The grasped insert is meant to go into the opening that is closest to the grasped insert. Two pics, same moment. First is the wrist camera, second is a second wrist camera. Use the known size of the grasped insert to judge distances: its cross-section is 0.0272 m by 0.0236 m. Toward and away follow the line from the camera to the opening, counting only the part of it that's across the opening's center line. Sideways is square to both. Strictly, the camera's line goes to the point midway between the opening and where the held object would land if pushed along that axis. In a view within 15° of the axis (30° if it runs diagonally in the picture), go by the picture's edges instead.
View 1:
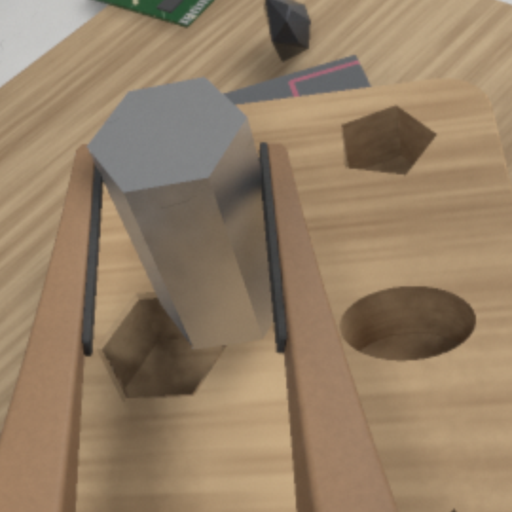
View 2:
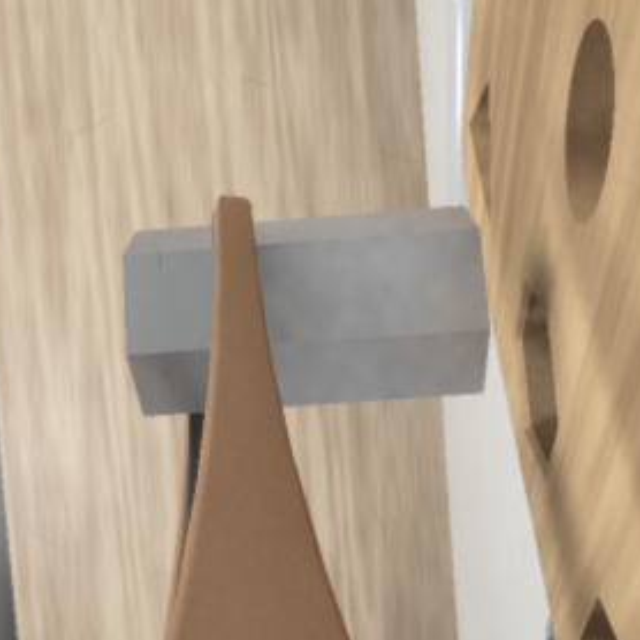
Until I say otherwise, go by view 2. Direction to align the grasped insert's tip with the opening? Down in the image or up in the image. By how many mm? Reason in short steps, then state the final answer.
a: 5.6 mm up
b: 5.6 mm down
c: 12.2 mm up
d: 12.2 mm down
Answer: Tip at (473, 297), opening at (534, 377)
Gap along the axis ≈ 9.6 mm
Pushed straight in, it lands at (542, 292)
Its miss has a component of 84.1 px up in the image
Scale that way ≈ 6.91 px/mm
Offset = 84.1 / 6.91 = 12.2 mm
Answer: d
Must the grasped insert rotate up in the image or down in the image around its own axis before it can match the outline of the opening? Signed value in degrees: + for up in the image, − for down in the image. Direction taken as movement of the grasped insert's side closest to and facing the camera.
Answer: -4
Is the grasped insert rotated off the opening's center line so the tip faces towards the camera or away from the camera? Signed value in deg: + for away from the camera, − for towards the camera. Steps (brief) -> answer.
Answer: If it were straight, the grasped insert would be seen about 82° from end-on
It's seen about 82° from end-on
Its tail end leans 82 - 82 = 0°
Answer: 0
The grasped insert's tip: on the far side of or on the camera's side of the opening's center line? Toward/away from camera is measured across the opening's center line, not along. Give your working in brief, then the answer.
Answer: View 2: tip at (473, 297), opening at (534, 377)
View 1: tip at (225, 294), opening at (163, 341)
Let g be the gap along the axis, d the offset away from view 2's camera, and s the offset downward in view 2
s ≈ -12.2 mm
In view 2 it looks 7.3 mm out along the axis: 0.98 g + 0.19 d + 0.01 s = 7.3
In view 1 it looks 2.7 mm out along the axis: 0.58 g + 0.72 d - 0.38 s = 2.7
Solving: g = 9.6 mm, d = -10.4 mm
Answer: Camera's side
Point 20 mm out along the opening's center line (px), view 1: (136, 287)
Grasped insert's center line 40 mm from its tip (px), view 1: (177, 161)
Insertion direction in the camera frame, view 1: [0.22, 0.66, 0.72]
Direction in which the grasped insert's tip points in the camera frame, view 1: [0.22, 0.66, 0.72]
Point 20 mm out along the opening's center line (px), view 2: (399, 386)
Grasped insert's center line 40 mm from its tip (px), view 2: (190, 318)
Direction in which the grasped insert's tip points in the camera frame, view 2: [1.00, -0.07, -0.06]
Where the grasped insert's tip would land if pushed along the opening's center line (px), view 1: (235, 319)
